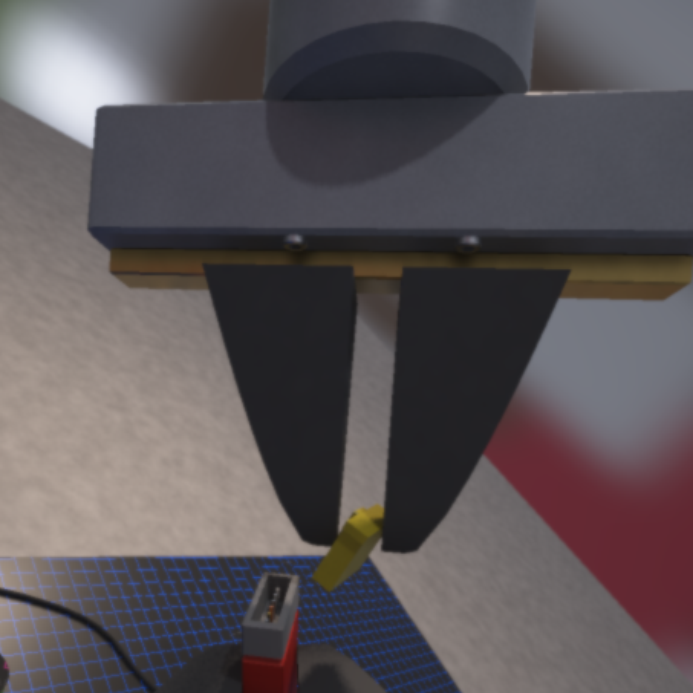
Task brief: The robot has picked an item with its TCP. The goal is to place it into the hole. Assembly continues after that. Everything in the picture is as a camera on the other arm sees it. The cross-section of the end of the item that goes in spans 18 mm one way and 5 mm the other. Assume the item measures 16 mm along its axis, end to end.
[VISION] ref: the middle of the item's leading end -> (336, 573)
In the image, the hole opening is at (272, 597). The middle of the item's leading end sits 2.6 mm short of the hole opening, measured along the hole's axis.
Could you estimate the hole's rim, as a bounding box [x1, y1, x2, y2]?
[250, 575, 291, 623]

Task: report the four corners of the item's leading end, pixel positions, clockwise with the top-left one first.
(310, 578), (342, 556), (358, 569), (328, 593)

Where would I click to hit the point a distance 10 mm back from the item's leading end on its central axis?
(359, 539)

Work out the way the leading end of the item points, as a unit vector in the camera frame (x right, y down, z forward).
[-0.47, 0.80, 0.38]

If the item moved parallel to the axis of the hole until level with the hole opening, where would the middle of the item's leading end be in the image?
(335, 583)

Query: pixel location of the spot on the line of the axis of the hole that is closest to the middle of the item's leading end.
(272, 587)

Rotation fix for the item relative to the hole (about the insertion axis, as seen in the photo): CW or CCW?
CCW

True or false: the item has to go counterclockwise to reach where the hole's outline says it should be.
True.

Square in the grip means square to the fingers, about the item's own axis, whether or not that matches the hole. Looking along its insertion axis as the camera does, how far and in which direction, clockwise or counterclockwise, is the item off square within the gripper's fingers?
It's 20° clockwise off square in the fingers.

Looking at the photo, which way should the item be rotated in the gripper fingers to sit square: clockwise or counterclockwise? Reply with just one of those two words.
counterclockwise

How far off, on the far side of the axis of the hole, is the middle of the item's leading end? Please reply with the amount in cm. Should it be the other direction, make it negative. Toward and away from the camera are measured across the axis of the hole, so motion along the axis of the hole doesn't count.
0.7

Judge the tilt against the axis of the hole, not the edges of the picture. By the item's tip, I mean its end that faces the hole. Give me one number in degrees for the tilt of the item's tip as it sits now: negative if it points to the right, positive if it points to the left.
+28°

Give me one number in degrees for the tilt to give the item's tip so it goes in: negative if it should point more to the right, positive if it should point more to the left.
-28°

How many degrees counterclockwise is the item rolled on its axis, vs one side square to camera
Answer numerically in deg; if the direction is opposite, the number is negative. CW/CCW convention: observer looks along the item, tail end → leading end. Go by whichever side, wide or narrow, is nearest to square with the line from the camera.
-9

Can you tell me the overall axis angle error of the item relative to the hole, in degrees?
28
